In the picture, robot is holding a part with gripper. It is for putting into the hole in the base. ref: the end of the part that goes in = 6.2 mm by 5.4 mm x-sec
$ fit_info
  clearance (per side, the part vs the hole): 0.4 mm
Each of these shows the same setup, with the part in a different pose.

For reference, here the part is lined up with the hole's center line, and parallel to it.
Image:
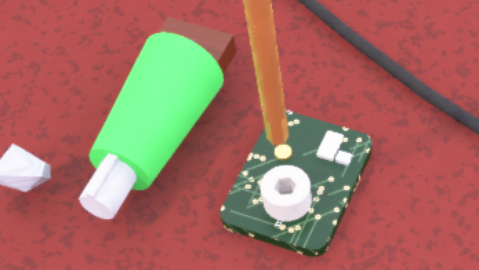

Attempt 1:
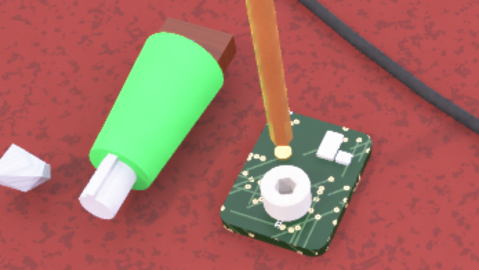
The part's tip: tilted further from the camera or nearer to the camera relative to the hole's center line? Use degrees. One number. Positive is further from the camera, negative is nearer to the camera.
1
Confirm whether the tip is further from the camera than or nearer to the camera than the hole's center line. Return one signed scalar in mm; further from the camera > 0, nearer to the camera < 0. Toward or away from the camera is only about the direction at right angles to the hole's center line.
-1
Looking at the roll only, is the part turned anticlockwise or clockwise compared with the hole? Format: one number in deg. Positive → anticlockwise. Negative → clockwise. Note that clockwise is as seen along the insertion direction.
-7
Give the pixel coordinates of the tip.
[281, 139]
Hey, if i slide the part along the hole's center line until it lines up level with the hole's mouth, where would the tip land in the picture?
[289, 187]

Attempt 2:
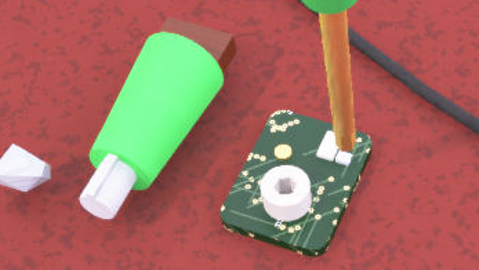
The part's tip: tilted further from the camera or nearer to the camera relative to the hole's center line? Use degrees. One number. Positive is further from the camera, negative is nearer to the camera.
11
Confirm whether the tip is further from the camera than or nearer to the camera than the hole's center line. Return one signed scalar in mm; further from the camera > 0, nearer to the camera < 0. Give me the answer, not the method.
7
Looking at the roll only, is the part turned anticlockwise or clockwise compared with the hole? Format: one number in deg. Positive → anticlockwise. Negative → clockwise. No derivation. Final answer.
0
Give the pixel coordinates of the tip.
[345, 143]
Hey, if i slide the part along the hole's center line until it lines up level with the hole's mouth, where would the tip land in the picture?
[346, 160]

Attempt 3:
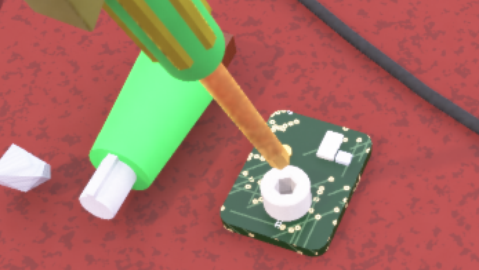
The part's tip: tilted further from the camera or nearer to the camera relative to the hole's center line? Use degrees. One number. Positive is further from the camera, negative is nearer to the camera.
18
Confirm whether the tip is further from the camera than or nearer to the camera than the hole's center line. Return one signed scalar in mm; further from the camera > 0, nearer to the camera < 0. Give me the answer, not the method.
-2
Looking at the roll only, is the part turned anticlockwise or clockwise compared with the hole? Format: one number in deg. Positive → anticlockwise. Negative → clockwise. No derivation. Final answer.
22
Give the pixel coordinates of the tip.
[280, 160]
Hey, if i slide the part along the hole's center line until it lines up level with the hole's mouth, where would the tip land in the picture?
[284, 189]
